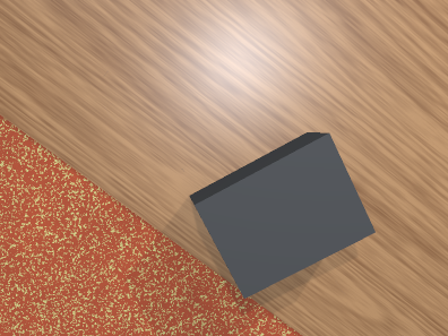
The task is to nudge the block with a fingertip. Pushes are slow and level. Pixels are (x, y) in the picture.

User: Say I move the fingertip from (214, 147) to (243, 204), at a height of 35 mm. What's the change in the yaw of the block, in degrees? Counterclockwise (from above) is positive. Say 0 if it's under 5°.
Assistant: 12
